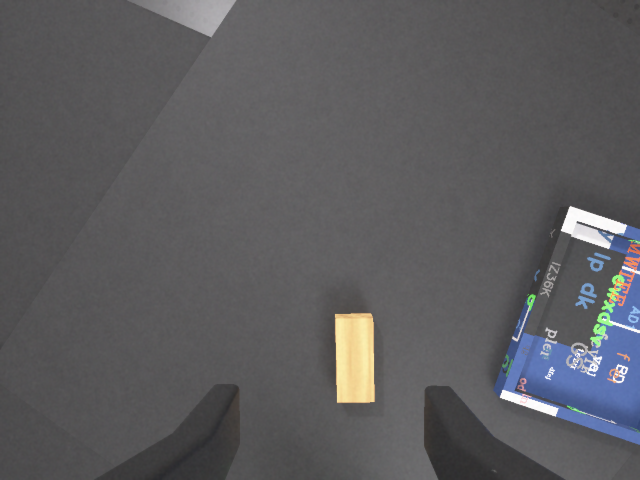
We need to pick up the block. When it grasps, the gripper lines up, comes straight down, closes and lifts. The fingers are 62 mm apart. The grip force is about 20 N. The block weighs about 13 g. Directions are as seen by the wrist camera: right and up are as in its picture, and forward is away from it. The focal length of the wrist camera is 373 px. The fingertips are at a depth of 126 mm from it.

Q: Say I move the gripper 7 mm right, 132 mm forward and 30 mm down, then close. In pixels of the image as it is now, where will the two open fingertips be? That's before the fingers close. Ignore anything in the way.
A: (291, 370) and (380, 370)

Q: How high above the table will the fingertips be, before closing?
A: 16 mm

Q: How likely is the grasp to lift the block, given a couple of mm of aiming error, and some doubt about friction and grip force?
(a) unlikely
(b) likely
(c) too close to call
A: a

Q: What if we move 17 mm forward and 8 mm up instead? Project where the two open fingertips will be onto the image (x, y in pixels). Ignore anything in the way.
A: (248, 374) and (410, 375)

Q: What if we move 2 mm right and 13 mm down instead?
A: (246, 454) and (431, 456)
